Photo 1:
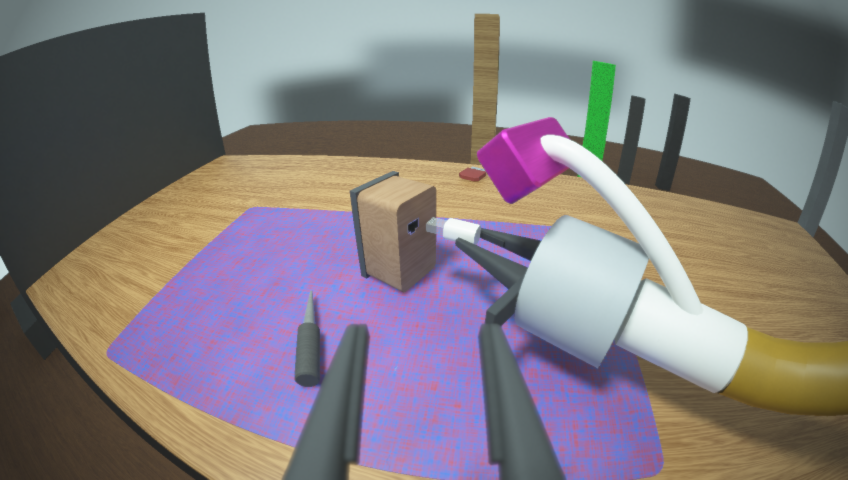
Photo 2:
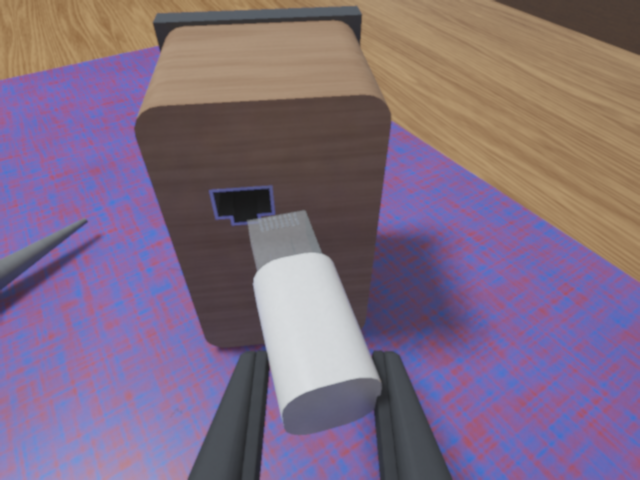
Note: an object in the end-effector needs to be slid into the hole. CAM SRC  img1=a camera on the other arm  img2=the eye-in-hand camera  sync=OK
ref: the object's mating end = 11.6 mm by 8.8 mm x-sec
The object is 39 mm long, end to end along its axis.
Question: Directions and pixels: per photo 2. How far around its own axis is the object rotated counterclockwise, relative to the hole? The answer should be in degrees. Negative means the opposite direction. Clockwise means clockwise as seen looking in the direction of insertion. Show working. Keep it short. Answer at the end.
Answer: Across its tip, its midline runs from (249, 232) to (305, 221)
Matched to the hole, that would run from (249, 232) to (305, 221)
So it's rolled about 0°
Final answer: 0
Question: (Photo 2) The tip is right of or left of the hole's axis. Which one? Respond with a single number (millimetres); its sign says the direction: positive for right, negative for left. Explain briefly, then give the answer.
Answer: Tip at (277, 226), hole at (243, 202)
Gap along the axis ≈ 10.2 mm
Pushed straight in, it lands at (275, 195)
Its miss has a component of 32.4 px right
Scale that way ≈ 4.58 px/mm
Offset = 32.4 / 4.58 = 7.1 mm
Final answer: 7.1
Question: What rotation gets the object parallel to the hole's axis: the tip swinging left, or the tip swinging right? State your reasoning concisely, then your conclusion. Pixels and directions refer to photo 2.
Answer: Tip at (277, 226)
30 mm back along its center line: (316, 353)
If it were straight, that would be at (286, 359)
The difference has a component of 29.8 px right
At about 6.46 px/mm, that's 29.8 / 6.46 = 4.6 mm
Its back end leans asin(4.6 / 30) = 9° that way, so its tip points left
Final answer: Right
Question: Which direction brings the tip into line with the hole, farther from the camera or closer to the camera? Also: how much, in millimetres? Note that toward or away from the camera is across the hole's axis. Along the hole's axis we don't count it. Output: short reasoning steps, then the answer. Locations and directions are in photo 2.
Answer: Photo 2: tip at (277, 226), hole at (243, 202)
Photo 1: tip at (429, 224), hole at (413, 225)
Let g be the gap along the axis, d the offset away from photo 2's camera, and s the offset to the right in photo 2
s ≈ 7.1 mm
In photo 2 it looks 4.7 mm out along the axis: 0.64 g + 0.77 d - 0.04 s = 4.7
In photo 1 it looks -5.5 mm across the axis (down is positive): 0.85 d - 0.53 s = -5.5
Solving: g = 10.2 mm, d = -2.0 mm
Final answer: 2.0 mm farther
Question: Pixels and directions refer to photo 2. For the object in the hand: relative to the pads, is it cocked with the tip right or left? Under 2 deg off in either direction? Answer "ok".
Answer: Left
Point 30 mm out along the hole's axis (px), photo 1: (445, 237)
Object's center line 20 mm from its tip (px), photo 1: (453, 230)
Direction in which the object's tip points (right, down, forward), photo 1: [-0.88, -0.24, 0.40]
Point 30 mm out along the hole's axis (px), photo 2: (241, 314)
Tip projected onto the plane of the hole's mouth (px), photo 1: (418, 220)
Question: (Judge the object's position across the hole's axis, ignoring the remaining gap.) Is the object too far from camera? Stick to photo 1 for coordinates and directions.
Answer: Yes
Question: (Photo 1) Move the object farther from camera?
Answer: No
